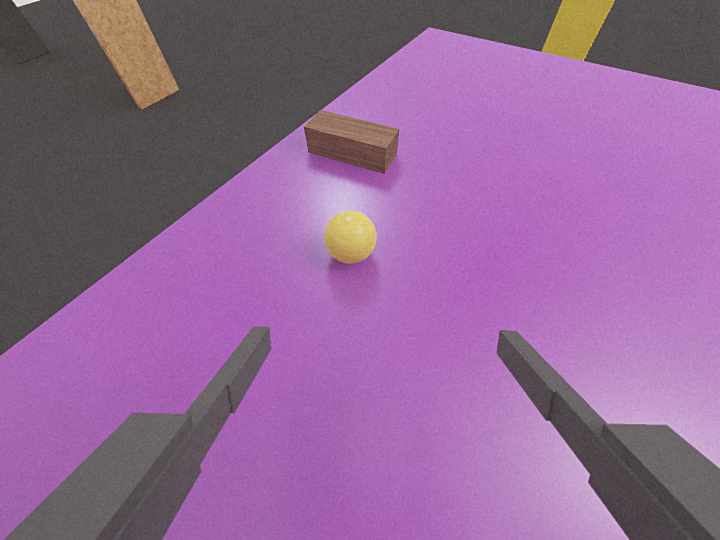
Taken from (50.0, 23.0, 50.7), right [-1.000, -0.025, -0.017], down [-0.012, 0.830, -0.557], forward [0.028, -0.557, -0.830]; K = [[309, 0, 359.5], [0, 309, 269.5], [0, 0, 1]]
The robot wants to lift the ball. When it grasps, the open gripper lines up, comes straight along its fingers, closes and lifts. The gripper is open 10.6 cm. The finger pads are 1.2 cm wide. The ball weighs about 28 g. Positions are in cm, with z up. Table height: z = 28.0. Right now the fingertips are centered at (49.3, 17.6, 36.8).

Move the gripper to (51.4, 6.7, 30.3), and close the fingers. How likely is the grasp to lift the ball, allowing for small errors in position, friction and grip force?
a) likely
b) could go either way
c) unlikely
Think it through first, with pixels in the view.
Open fingertips: (289, 244) and (415, 245)
Their height above the table: 2.3 cm
Way in: clear.
The fingers overlap it by 1.6 cm from their tips.
Width at the pads: 4.1 cm
Once gripped, the pads press on it about 20° from head-on.
Weight: about 28 g
Center of mass: (350, 237)
The pads can hold that.
Answer: a

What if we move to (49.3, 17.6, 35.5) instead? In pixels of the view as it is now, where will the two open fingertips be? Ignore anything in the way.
(277, 347) and (488, 350)

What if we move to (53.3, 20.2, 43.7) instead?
(10, 329) and (449, 336)

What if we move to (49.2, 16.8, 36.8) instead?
(275, 321) and (495, 325)
